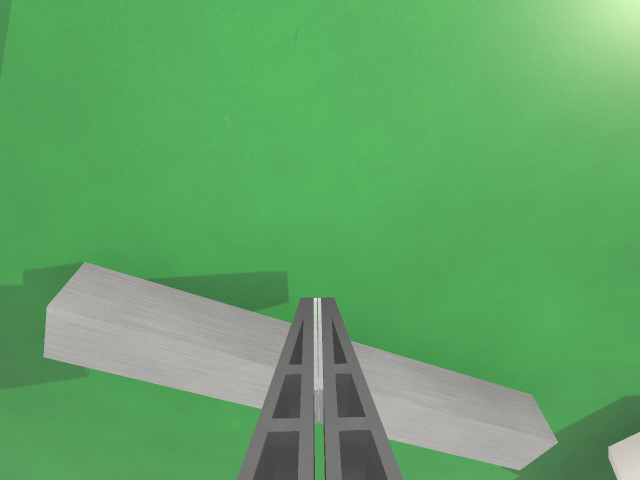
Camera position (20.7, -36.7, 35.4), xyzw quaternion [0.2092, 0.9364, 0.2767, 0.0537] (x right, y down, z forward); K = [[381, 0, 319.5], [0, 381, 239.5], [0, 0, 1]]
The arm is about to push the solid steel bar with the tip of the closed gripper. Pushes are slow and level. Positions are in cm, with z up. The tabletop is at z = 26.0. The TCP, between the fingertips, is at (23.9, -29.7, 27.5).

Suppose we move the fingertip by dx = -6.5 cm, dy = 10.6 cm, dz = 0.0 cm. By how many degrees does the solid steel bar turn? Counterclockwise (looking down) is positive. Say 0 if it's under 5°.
0

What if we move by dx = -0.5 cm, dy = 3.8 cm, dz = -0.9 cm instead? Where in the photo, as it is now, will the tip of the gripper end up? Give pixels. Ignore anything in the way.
(375, 364)

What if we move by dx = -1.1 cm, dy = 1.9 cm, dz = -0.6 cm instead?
(372, 330)

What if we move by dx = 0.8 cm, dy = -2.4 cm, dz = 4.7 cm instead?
(204, 444)
